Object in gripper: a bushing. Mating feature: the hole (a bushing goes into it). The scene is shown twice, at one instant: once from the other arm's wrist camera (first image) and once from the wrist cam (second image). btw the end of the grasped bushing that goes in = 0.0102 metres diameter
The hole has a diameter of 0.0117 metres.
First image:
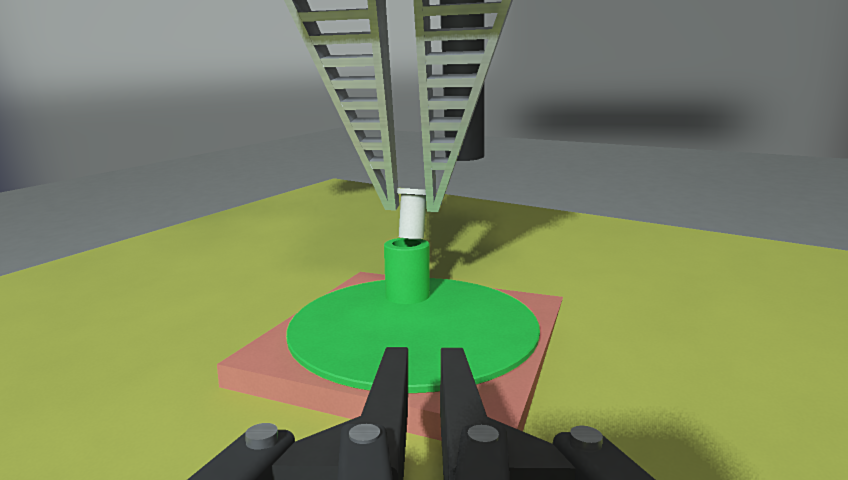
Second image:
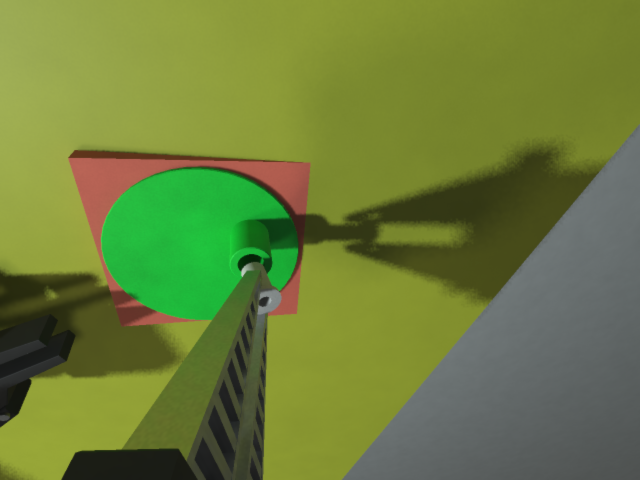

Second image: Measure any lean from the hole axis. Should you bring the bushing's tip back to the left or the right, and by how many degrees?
The right, 11.5°

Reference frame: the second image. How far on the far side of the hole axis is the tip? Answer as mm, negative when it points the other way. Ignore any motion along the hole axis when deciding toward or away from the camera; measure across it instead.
1.9

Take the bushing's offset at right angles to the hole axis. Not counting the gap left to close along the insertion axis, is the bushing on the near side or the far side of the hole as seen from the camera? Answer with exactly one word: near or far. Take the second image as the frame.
far

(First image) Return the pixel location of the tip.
[411, 237]

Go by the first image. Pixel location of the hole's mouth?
[406, 243]

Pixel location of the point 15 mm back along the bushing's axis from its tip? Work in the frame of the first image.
[413, 200]

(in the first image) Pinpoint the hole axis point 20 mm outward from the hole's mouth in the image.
[405, 194]

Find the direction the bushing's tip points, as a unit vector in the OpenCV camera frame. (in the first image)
[-0.06, 0.99, 0.08]

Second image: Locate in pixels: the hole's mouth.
[251, 264]

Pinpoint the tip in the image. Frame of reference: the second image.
[252, 271]

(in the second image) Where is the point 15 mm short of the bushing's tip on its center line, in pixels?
[261, 294]

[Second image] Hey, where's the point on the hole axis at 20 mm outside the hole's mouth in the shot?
[253, 296]

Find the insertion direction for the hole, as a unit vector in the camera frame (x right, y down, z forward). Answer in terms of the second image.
[-0.19, -0.57, 0.80]

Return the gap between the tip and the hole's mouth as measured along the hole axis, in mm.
2.4 mm

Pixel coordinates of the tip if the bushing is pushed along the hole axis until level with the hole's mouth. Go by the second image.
[252, 267]

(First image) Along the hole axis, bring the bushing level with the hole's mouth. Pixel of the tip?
[411, 243]
